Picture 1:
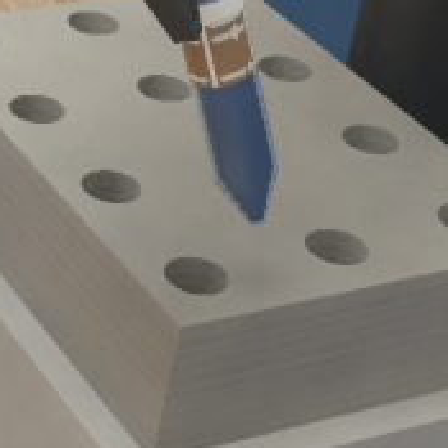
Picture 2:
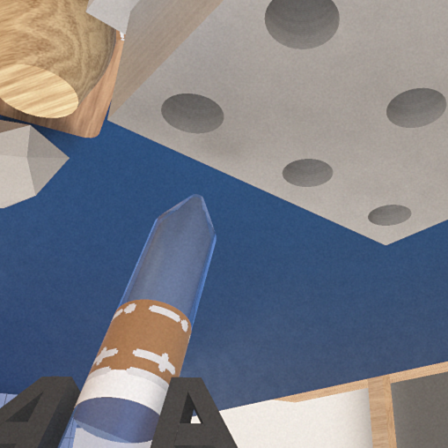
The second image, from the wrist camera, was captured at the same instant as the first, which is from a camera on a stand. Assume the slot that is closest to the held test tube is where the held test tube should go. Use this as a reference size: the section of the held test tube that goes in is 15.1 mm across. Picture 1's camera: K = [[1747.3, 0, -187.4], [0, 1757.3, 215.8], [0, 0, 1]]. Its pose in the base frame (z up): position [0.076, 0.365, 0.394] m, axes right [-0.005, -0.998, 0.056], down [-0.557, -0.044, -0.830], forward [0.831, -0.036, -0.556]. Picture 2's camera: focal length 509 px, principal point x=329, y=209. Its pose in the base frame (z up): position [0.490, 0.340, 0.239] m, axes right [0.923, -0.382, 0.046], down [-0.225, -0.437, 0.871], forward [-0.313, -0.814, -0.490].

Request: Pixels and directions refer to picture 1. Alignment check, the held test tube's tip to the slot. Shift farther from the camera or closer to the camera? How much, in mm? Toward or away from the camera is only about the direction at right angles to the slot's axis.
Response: 1 mm farther
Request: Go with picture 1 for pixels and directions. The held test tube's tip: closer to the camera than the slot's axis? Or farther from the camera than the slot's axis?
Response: closer
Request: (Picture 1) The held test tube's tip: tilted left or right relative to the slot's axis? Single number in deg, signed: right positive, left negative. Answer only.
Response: 22
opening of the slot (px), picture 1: x=196, y=275
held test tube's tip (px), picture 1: x=257, y=221
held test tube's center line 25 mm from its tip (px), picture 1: x=236, y=129
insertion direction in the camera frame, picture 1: [-0.06, 0.83, 0.56]
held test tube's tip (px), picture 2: x=196, y=199
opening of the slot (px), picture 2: x=193, y=114
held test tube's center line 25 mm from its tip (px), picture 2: x=172, y=269
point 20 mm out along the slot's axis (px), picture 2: x=185, y=179
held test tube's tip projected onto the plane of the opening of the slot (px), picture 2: x=202, y=140
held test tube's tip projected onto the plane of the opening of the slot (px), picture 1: x=241, y=287
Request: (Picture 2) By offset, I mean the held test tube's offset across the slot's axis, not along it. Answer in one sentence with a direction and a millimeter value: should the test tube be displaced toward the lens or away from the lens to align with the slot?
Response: It should be displaced 11 mm toward the lens.
